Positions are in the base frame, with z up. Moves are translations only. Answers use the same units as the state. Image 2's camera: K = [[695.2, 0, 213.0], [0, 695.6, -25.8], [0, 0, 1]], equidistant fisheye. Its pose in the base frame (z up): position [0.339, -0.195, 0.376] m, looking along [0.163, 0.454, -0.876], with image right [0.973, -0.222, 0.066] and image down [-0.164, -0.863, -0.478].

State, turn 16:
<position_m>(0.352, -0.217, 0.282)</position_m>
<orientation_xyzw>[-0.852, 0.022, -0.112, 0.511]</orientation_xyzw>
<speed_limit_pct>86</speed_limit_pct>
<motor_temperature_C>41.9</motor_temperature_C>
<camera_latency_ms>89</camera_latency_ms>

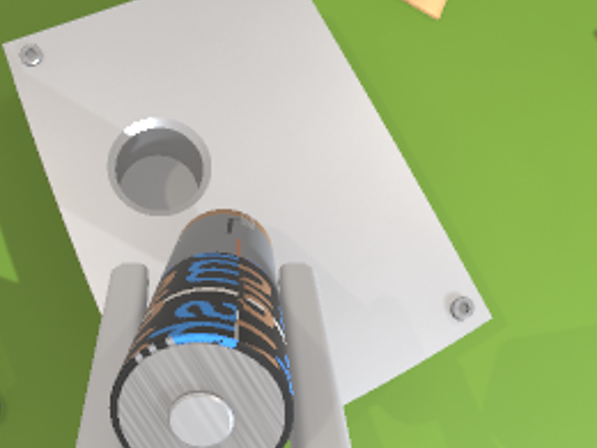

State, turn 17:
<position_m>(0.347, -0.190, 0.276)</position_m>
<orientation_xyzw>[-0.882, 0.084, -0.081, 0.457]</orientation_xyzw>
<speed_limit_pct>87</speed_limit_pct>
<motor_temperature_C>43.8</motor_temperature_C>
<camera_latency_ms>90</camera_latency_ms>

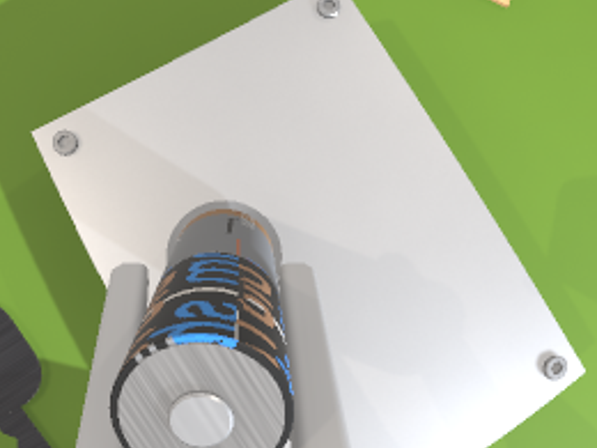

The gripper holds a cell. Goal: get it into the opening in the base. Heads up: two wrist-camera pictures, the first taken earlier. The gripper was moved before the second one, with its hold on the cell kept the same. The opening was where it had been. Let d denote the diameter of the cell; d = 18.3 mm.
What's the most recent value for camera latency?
90 ms
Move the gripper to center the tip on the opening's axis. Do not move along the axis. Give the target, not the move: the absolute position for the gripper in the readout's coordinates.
(0.347, -0.190, 0.276)
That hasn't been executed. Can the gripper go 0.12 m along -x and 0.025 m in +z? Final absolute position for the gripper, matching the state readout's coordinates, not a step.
(0.227, -0.190, 0.301)
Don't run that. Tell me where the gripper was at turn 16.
(0.352, -0.217, 0.282)
